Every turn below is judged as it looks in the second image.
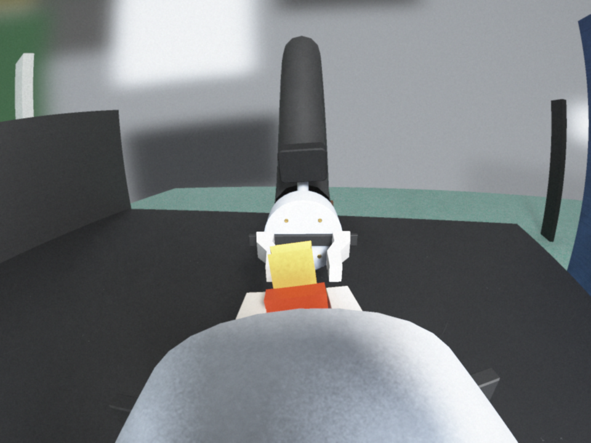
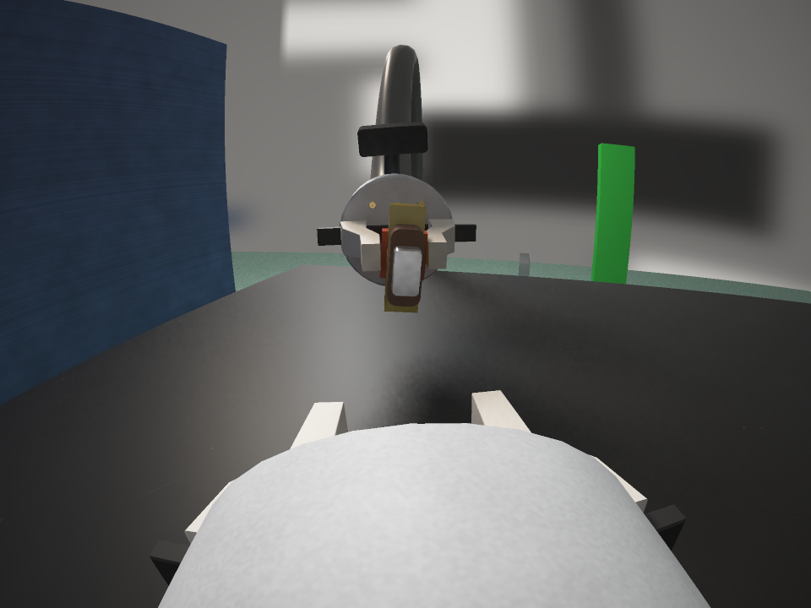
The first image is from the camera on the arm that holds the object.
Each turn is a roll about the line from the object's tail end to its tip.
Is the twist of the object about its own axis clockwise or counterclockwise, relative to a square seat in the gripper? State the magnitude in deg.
Clockwise, 4 deg

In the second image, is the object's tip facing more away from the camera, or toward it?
Toward

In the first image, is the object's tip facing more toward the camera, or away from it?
Away
